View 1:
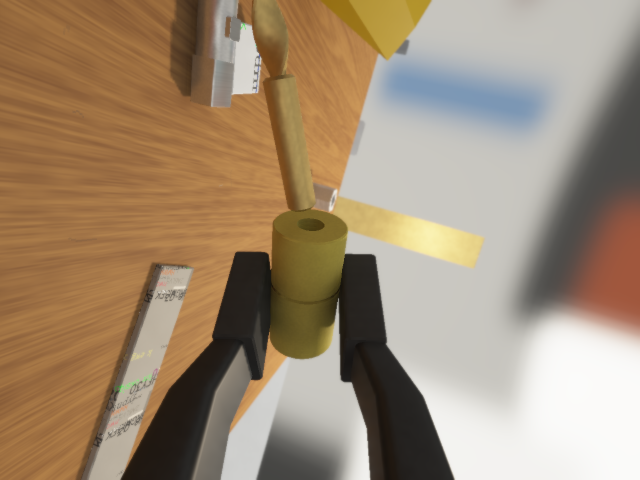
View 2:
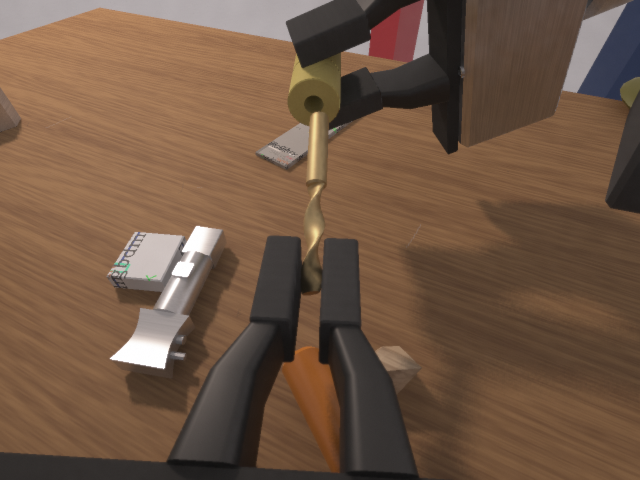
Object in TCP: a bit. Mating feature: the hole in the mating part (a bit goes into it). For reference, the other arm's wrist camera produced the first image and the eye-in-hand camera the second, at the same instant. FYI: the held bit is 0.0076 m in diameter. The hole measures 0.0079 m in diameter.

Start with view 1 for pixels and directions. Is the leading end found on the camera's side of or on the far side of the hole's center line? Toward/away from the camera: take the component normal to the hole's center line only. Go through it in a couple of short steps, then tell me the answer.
View 1: leading end at (302, 207), hole at (310, 224)
View 2: leading end at (319, 117), hole at (313, 104)
Let g be the gap along the axis, d the offset away from view 1's camera, and s the offset to the right in view 1
s ≈ -2.7 mm
In view 1 it looks 4.3 mm out along the axis: 0.89 g + 0.45 d + 0.01 s = 4.3
In view 2 it looks 2.8 mm across the axis (right is positive): -0.91 d - 0.41 s = 2.8
Solving: g = 5.8 mm, d = -1.9 mm
Answer: camera's side

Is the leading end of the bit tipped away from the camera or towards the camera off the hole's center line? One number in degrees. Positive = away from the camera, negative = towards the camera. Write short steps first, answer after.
If it were straight, the bit would be seen about 66° from end-on
It's seen about 71° from end-on
Its back end leans 71 - 66 = 5° away from the camera, so its leading end points towards the camera
Answer: -5

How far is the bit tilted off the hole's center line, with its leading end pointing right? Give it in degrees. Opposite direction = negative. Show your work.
Leading end at (302, 207)
30 mm back along its center line: (280, 86)
If it were straight, that would be at (311, 86)
The difference has a component of 31.3 px left
At about 4.39 px/mm, that's 31.3 / 4.39 = 7.1 mm
Its back end leans asin(7.1 / 30) = 14° that way, so its leading end points right
Answer: 14

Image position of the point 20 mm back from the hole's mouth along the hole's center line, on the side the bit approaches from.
(316, 154)

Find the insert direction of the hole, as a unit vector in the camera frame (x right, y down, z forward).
[-0.09, 0.87, 0.49]

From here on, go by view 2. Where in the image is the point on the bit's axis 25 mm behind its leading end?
(317, 169)

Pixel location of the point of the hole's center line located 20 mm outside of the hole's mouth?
(310, 134)

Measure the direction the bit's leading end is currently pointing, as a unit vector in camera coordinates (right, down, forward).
[0.04, -0.92, 0.40]

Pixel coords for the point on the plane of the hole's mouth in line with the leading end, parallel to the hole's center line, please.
(320, 109)

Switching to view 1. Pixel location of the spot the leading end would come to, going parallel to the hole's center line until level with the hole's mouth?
(300, 226)
